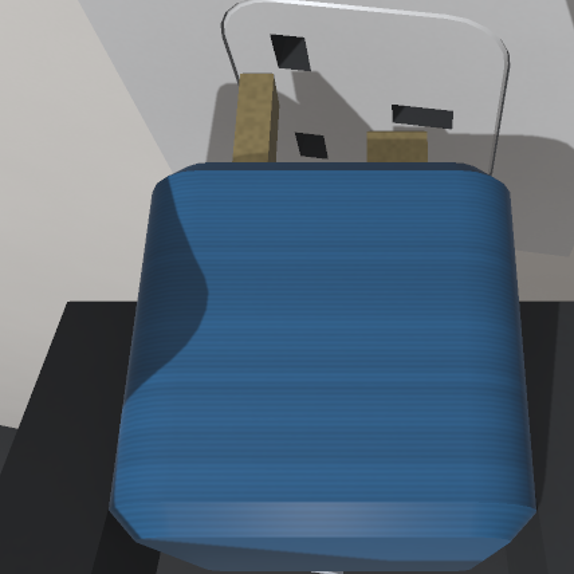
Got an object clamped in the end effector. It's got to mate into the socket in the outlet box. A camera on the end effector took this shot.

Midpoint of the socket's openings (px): (368, 111)
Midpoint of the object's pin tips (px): (341, 137)
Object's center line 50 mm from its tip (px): (332, 523)
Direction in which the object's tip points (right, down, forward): [0.00, -0.90, 0.43]
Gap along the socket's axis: 5.4 mm
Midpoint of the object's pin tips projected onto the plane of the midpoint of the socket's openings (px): (348, 104)
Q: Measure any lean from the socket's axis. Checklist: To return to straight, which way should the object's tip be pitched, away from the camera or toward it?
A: The tip should be pitched 2.6° toward the camera.
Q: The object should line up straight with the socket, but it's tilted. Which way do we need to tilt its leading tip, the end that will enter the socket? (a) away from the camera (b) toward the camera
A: b
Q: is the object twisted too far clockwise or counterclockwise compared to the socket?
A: clockwise
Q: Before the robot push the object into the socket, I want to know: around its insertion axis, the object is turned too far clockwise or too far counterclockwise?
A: Too far clockwise
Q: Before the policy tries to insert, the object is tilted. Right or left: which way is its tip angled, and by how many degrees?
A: Left, 9.1 degrees
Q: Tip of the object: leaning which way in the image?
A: Left
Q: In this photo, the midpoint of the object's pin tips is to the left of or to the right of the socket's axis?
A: Left
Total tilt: 9.5°
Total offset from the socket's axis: 3.0 mm
